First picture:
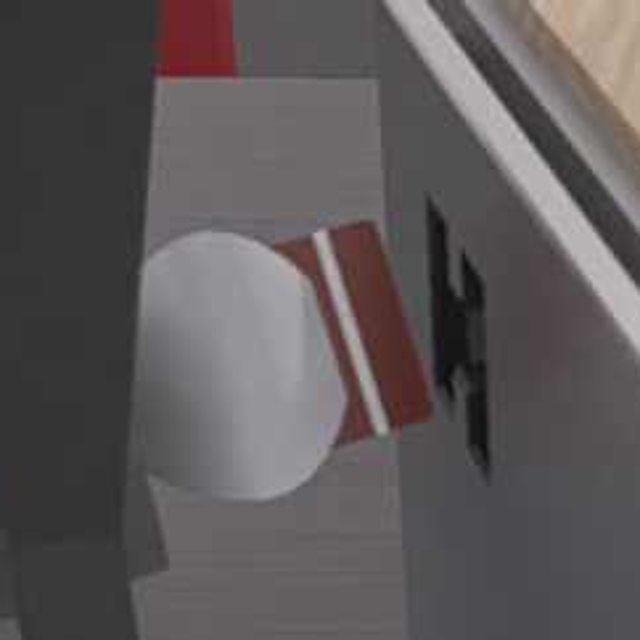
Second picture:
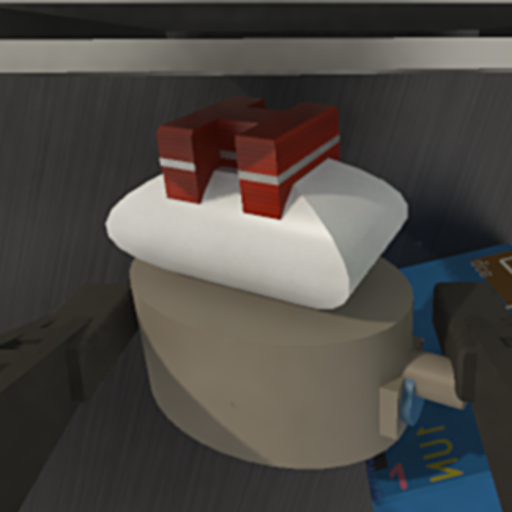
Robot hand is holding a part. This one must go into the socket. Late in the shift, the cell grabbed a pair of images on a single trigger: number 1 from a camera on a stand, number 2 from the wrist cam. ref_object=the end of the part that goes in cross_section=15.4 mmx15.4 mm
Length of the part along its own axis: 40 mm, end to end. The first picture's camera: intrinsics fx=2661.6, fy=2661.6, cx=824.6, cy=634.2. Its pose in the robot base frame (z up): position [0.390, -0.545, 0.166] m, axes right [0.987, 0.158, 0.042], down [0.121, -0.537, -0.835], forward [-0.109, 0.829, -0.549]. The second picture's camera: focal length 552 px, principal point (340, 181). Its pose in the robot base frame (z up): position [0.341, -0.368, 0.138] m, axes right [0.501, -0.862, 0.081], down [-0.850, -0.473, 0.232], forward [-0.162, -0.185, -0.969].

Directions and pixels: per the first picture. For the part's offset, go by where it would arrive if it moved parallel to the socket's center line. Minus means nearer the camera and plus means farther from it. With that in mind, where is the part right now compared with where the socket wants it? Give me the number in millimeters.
-2.4 mm
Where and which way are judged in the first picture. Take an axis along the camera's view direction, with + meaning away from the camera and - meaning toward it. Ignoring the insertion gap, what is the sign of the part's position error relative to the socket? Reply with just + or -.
-
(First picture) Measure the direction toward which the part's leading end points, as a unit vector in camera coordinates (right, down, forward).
[0.92, -0.31, 0.26]
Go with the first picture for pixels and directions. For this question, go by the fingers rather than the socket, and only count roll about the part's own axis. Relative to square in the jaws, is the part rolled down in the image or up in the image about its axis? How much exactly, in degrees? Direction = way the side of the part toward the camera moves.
25° up
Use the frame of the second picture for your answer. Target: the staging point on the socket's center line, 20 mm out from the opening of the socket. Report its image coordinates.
(248, 226)
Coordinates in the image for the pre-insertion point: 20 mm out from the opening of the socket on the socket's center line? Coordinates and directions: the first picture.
(201, 373)
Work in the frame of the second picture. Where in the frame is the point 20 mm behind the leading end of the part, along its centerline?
(264, 261)
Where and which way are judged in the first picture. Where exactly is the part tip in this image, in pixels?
(392, 322)
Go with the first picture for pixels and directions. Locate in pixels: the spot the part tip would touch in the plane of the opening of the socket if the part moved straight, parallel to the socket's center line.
(460, 313)
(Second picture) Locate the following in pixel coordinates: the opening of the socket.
(241, 67)
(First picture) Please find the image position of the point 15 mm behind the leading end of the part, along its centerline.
(202, 378)
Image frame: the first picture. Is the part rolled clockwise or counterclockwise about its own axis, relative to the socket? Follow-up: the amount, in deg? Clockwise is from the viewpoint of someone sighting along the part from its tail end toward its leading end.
29° counterclockwise
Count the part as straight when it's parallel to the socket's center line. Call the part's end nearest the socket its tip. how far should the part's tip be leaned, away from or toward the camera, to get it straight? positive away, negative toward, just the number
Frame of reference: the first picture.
+3°
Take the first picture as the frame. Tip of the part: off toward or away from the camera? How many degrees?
Toward, 3°
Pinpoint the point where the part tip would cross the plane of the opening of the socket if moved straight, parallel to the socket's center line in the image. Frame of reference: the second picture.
(249, 68)
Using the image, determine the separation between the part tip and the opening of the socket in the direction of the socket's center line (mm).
5.4
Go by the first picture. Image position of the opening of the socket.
(457, 338)
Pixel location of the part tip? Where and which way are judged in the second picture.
(251, 114)
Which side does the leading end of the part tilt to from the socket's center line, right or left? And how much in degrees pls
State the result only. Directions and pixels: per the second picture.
2° left
